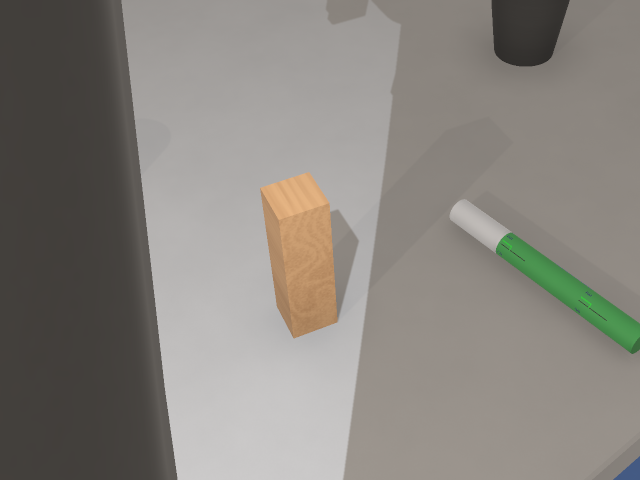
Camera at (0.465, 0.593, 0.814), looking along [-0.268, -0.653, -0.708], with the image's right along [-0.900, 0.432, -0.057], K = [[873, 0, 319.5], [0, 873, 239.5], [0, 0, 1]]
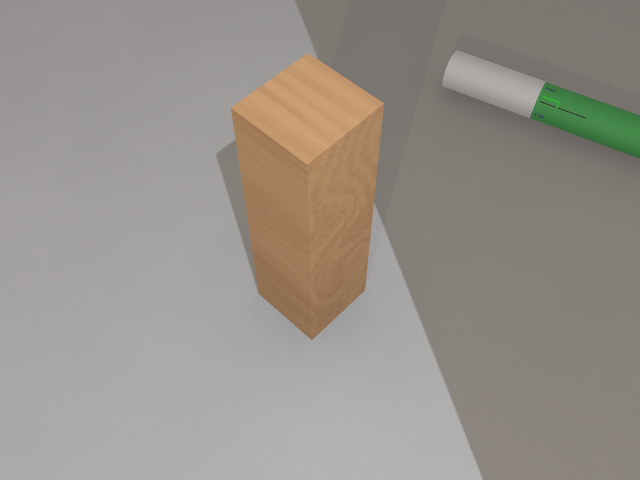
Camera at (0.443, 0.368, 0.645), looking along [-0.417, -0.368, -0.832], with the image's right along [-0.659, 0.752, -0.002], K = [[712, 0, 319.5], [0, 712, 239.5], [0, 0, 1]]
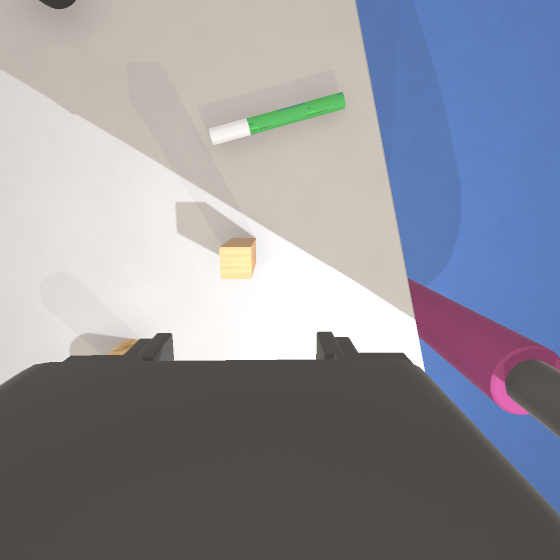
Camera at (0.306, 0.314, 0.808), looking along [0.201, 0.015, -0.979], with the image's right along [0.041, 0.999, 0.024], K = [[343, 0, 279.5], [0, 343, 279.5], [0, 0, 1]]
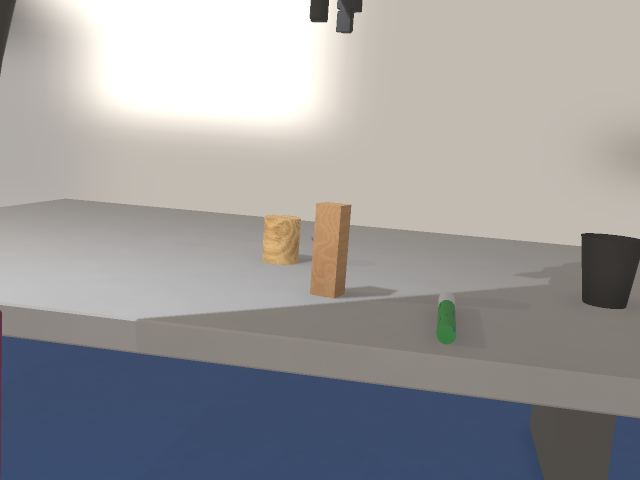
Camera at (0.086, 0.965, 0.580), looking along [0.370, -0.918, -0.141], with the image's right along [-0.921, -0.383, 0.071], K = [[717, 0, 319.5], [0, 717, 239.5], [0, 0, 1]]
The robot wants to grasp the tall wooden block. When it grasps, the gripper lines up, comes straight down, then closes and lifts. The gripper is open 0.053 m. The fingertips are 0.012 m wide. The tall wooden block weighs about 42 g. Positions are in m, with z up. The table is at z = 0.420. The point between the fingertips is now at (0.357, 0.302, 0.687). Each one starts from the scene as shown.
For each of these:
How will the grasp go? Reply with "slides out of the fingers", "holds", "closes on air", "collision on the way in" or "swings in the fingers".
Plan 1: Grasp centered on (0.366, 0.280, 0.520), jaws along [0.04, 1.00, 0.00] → closes on air
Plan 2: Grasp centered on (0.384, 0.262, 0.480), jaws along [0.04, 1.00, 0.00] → closes on air
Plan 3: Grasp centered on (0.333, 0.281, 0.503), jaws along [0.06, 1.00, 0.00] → holds
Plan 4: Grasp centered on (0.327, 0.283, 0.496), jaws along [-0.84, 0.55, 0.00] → collision on the way in
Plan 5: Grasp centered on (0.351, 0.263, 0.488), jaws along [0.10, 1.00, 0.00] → collision on the way in
